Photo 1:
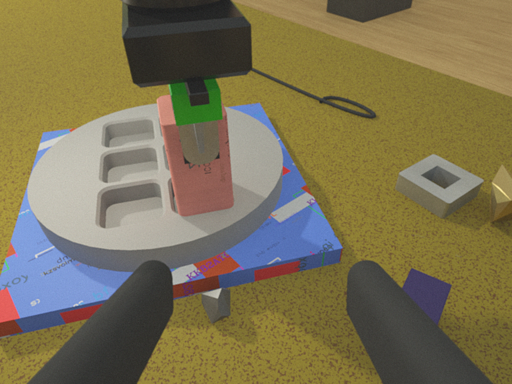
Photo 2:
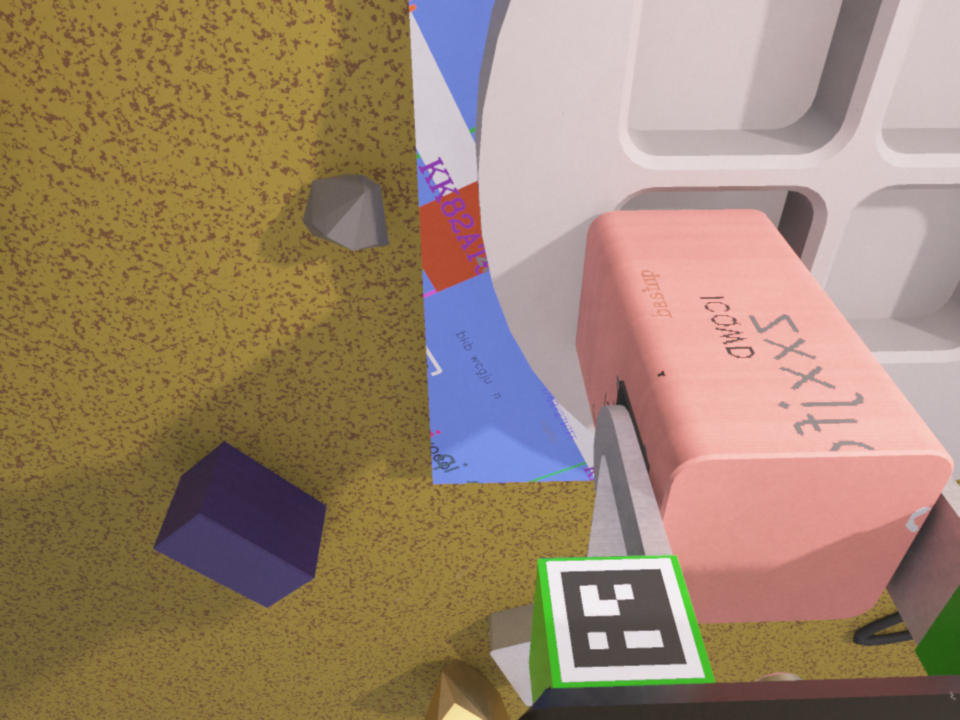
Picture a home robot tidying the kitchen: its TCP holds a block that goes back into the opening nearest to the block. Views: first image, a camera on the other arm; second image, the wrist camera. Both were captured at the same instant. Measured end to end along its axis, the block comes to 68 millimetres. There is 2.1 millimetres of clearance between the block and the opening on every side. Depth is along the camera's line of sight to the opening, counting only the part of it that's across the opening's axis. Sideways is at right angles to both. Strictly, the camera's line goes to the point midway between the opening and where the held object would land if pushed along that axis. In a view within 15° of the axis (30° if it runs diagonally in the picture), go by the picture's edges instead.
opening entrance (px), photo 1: [201, 189]
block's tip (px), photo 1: [203, 195]
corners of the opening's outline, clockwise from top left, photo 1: [169, 177], [224, 168], [236, 202], [175, 214]
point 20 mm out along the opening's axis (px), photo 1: [198, 166]
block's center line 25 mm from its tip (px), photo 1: [199, 166]
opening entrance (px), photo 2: [703, 284]
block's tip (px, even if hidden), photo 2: [667, 288]
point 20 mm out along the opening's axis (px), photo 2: [732, 339]
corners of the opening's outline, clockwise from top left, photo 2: [619, 196], [826, 194], [773, 358], [597, 362]
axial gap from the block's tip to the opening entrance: 1 mm
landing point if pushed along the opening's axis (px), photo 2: [665, 286]
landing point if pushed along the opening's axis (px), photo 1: [203, 196]

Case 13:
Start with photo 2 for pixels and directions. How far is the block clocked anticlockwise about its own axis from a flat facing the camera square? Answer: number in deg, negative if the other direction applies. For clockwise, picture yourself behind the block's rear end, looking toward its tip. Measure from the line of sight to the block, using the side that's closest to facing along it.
-29

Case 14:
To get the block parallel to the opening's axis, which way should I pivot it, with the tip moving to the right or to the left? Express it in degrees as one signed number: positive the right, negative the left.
0

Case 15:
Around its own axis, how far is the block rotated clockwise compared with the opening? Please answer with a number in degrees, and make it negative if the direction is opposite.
0
